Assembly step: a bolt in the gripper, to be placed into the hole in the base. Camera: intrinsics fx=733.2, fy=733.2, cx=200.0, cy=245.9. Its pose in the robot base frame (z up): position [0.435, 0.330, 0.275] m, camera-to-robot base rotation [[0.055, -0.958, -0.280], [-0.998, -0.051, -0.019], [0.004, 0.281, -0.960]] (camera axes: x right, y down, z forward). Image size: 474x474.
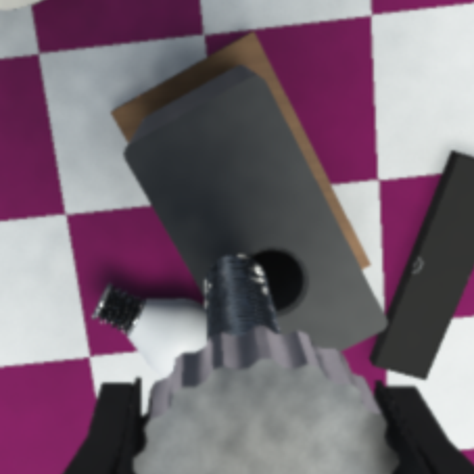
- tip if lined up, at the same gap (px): (271, 282)
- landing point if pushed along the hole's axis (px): (235, 281)
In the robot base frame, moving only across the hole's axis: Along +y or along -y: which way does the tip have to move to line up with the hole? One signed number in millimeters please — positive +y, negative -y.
-9.4
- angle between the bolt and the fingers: 0.0°
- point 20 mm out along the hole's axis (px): (279, 310)
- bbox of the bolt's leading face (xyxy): [207, 255, 263, 308]
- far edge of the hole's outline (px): (277, 312)
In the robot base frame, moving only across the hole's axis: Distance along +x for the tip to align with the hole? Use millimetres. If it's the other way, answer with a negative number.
0.3
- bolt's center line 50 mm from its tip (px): (248, 366)
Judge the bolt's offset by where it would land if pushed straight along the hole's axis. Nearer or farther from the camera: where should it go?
farther
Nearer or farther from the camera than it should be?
nearer
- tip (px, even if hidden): (235, 282)
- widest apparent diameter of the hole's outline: 66 px
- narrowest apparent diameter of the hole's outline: 62 px
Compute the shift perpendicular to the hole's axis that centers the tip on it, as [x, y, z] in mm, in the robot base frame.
[0.3, -9.4, 0.0]
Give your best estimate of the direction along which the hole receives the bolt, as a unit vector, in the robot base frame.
[0.00, 0.00, -1.00]
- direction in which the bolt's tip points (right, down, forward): [0.00, -0.28, 0.96]
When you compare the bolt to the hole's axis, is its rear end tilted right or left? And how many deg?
0.0°
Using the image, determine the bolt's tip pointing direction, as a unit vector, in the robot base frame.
[0.00, 0.00, -1.00]
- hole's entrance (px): (271, 282)
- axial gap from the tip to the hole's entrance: 0.2 mm
